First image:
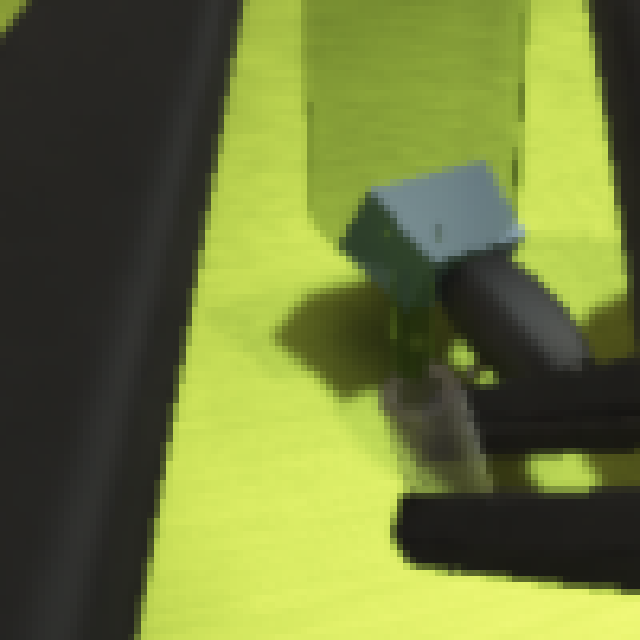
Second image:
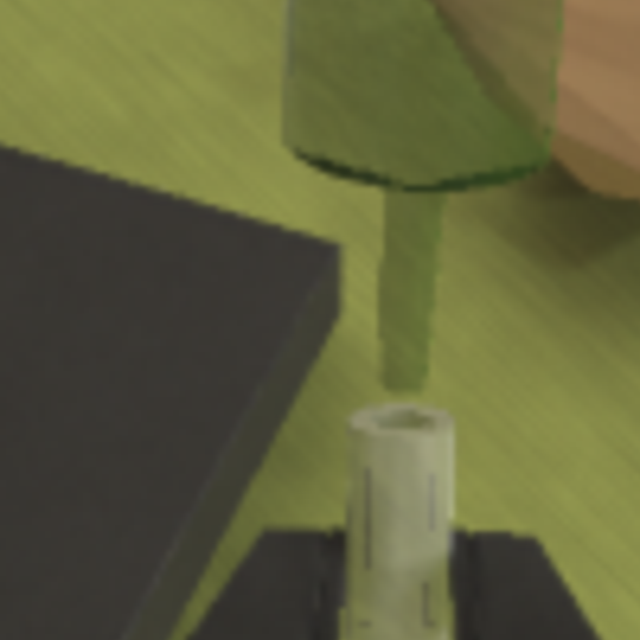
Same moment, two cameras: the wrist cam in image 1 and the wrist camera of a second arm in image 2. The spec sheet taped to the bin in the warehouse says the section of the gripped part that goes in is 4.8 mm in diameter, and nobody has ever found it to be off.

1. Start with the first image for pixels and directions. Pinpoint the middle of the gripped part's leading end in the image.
(411, 369)
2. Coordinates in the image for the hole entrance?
(418, 390)
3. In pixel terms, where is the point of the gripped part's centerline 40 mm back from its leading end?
(415, 43)
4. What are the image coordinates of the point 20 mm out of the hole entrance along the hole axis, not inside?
(372, 244)
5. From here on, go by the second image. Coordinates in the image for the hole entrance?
(401, 419)
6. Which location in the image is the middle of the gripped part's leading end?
(403, 383)
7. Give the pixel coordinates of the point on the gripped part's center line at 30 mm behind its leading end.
(423, 33)
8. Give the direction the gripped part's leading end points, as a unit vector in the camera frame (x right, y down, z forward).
[-0.04, 0.85, 0.53]
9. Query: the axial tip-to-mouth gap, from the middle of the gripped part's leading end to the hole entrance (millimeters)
3.1 mm
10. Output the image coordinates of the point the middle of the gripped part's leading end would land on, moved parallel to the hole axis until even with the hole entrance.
(402, 419)
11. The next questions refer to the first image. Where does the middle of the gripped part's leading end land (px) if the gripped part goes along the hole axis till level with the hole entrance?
(418, 390)
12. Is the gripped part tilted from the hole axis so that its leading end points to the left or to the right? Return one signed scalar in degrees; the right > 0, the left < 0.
-13
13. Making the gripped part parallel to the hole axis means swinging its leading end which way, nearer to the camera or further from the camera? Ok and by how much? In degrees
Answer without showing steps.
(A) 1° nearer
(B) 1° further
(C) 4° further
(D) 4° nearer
D
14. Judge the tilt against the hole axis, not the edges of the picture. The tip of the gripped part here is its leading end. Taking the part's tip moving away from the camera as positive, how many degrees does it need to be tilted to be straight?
-4°
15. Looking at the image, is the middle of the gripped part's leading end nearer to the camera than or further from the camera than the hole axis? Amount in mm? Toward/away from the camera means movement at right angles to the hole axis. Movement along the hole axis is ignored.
0.0 mm
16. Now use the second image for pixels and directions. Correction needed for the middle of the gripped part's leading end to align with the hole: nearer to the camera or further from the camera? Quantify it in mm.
0.0 mm
